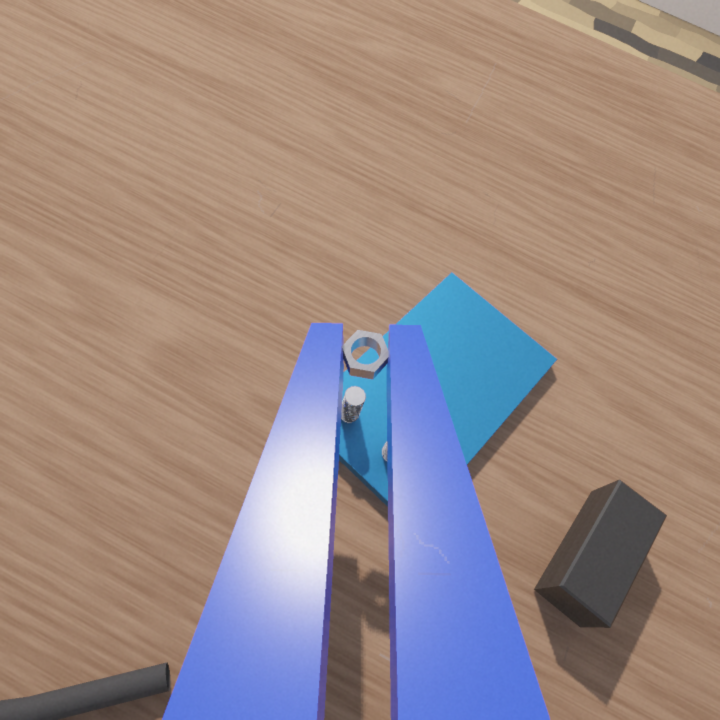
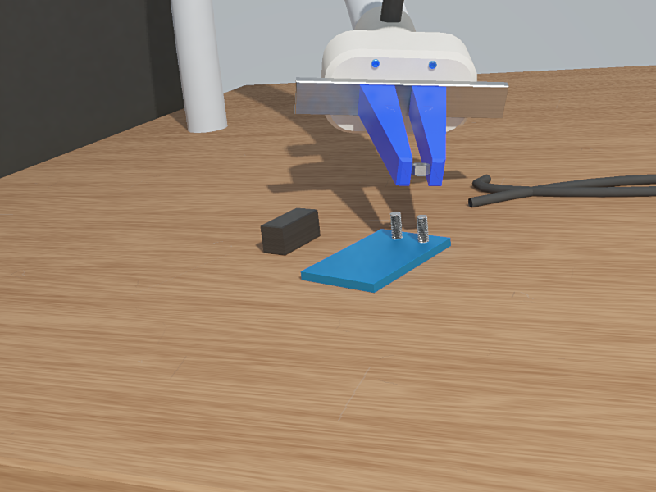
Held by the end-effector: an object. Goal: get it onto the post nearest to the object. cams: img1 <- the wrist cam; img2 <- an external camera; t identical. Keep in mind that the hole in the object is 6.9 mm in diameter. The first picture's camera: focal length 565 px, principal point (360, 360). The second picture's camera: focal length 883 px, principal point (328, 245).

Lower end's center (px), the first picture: (364, 359)
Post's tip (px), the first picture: (355, 395)
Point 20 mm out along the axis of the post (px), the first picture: (365, 365)
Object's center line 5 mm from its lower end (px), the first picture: (365, 350)
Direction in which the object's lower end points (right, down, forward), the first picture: [-0.05, 0.40, 0.92]
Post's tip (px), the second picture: (421, 216)
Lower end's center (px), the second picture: (420, 173)
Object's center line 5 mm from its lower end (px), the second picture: (420, 164)
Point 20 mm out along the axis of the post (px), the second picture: (419, 180)
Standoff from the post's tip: 23.3 mm
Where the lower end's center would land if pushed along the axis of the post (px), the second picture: (423, 216)
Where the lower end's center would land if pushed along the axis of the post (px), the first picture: (352, 395)

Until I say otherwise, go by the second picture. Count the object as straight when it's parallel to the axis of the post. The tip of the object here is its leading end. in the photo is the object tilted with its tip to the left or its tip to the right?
left
